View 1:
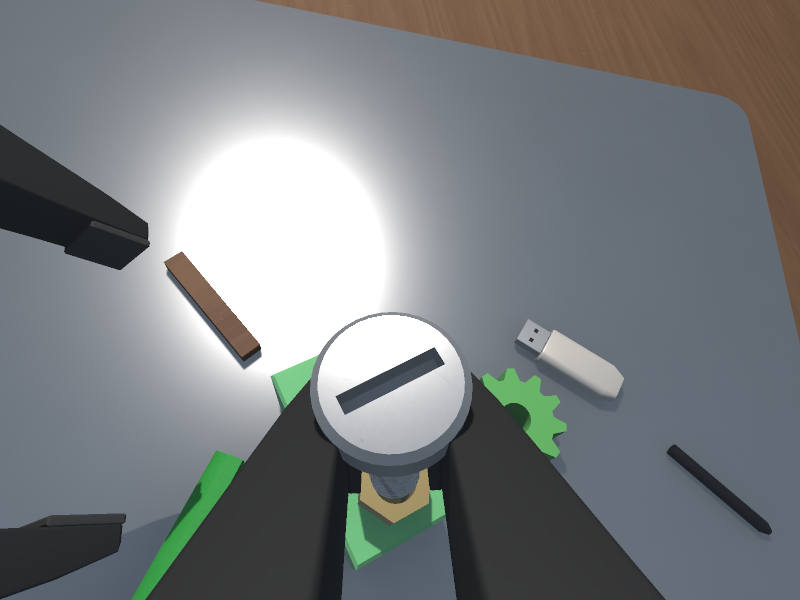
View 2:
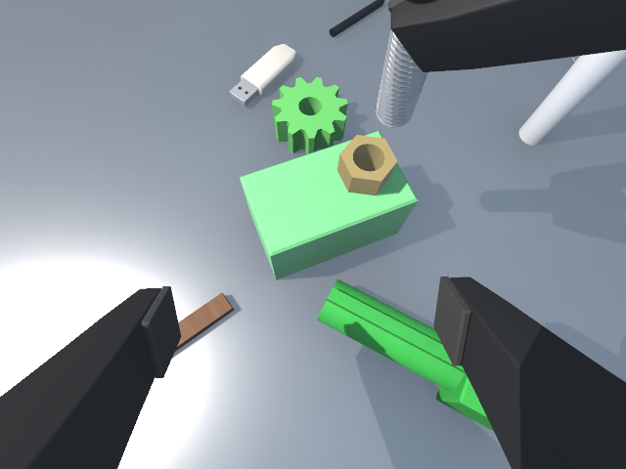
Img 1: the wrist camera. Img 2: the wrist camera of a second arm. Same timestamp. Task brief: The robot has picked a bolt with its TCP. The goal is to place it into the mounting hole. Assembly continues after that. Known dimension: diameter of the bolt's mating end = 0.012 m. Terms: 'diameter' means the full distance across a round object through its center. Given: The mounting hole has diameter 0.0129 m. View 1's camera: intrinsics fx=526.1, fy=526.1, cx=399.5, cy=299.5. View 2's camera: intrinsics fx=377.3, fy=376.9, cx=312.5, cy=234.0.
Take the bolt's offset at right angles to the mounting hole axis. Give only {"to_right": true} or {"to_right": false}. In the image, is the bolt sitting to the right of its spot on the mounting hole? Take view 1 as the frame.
{"to_right": false}

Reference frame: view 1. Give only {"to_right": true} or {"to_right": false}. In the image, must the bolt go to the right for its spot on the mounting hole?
{"to_right": true}

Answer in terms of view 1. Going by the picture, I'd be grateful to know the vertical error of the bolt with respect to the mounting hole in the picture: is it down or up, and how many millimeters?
Down, 2.7 mm

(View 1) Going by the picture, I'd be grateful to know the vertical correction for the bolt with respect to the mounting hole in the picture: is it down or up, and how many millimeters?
Up, 2.7 mm

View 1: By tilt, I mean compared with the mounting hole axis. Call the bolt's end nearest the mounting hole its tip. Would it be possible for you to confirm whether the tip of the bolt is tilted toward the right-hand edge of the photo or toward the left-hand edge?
It is tilted toward the right-hand edge.

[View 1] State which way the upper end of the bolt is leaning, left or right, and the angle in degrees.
Left, 7 degrees

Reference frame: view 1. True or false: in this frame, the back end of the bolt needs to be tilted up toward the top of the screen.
False

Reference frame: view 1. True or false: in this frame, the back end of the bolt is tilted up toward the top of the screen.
True

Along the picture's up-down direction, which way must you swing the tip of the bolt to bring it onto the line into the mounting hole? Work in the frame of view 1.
Upward
